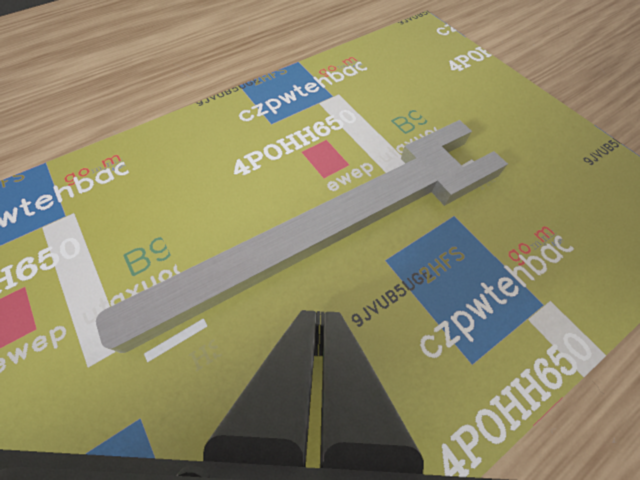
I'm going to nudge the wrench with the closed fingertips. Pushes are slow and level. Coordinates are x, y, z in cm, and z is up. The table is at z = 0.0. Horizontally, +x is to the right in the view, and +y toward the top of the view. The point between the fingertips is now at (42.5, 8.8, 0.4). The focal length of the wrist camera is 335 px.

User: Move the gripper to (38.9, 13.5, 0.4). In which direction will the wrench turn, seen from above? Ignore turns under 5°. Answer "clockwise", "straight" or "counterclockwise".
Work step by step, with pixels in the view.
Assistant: The push goes from (319, 325) to (243, 227).
In the view, it goes mostly up.
The center of mass is at (338, 218).
The push's line passes left of the center of mass.
Pushing up, left of the center of mass, turns it clockwise.
Answer: clockwise

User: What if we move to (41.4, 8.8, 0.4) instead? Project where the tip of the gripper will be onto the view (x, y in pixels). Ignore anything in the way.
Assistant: (292, 325)

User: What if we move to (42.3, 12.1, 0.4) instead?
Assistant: (315, 253)
